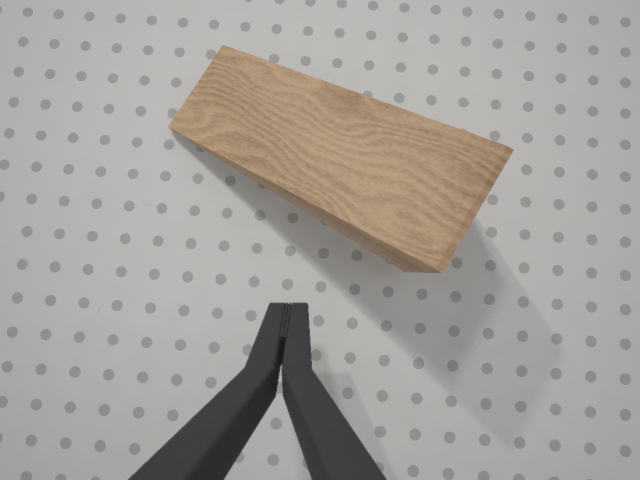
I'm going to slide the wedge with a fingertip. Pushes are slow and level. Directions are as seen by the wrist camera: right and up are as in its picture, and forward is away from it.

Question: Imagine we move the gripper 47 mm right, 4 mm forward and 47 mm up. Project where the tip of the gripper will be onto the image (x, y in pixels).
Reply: (436, 168)

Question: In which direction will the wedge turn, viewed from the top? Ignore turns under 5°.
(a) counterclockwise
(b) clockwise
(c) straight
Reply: a
